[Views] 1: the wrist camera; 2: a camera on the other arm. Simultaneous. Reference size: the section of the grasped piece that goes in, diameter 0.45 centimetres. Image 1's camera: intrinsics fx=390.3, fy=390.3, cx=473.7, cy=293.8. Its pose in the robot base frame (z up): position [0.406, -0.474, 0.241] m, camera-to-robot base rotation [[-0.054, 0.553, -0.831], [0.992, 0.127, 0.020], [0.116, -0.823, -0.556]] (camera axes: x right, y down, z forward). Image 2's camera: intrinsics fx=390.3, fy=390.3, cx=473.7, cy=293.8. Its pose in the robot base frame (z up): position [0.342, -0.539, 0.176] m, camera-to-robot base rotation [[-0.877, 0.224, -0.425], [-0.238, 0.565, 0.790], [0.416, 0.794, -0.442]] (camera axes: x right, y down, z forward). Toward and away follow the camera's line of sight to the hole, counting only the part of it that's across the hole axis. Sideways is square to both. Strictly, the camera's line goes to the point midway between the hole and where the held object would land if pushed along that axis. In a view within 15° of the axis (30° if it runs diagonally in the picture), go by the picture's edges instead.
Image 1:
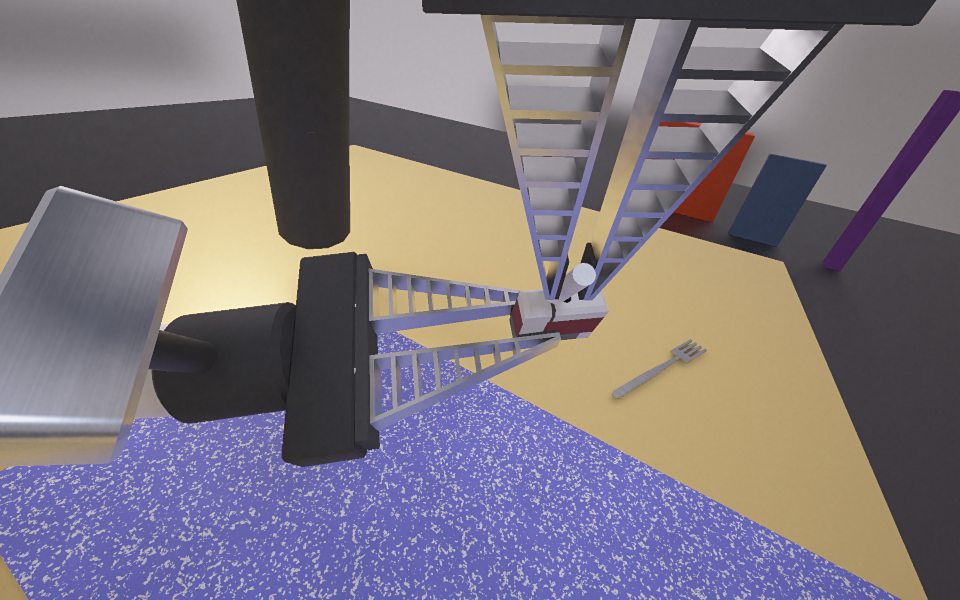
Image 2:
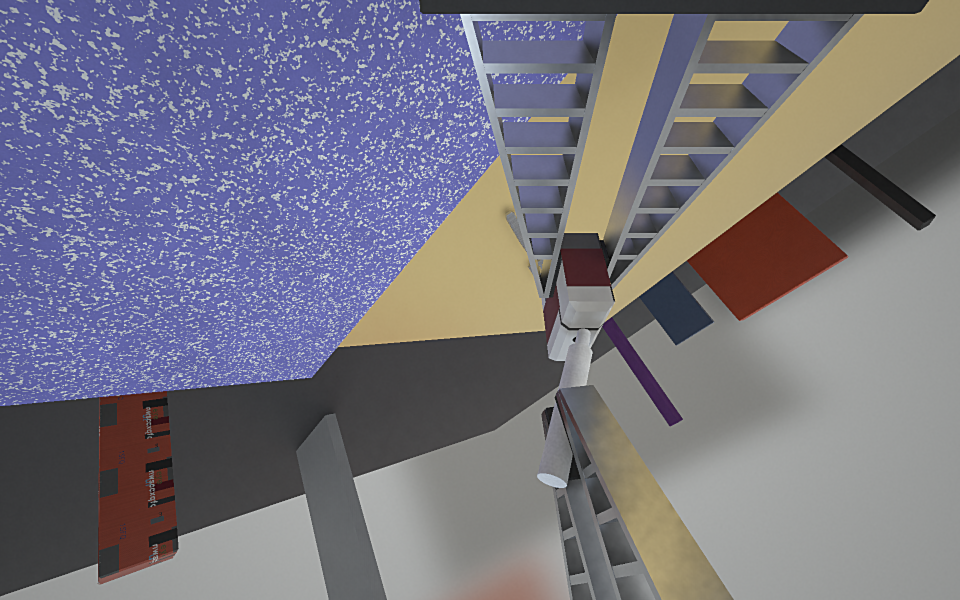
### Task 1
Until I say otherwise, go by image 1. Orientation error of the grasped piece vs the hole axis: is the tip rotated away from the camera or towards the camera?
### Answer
away

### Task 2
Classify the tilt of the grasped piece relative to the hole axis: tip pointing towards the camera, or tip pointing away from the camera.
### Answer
away

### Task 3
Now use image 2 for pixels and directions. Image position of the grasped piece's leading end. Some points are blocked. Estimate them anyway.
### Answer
(584, 332)

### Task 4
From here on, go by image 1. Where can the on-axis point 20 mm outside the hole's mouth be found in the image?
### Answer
(579, 274)

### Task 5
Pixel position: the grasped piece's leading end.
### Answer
(552, 298)

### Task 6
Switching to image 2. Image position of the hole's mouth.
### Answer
(580, 339)

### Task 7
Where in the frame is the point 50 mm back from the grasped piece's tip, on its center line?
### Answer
(552, 476)

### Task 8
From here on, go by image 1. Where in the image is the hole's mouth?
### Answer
(565, 297)

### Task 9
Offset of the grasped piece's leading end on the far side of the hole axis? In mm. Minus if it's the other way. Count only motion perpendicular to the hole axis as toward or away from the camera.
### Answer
-5

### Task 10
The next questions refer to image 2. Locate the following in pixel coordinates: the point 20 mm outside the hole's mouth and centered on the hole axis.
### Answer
(589, 392)

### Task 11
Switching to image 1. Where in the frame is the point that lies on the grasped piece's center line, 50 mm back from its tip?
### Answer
(583, 275)

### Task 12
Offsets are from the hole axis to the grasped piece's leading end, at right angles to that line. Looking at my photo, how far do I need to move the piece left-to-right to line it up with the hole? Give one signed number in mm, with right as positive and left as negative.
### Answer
+5 mm

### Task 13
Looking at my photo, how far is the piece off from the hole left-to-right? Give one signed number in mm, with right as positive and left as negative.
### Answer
-5 mm

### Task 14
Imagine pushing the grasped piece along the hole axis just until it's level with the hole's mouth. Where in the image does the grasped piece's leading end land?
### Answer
(551, 299)

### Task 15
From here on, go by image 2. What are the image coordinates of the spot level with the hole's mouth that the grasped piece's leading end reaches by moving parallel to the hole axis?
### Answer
(583, 329)

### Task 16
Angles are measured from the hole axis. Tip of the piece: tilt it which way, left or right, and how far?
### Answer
17.1° to the left

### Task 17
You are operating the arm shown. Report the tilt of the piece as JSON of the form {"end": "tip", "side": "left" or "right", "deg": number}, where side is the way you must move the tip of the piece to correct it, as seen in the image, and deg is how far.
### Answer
{"end": "tip", "side": "left", "deg": 17.1}
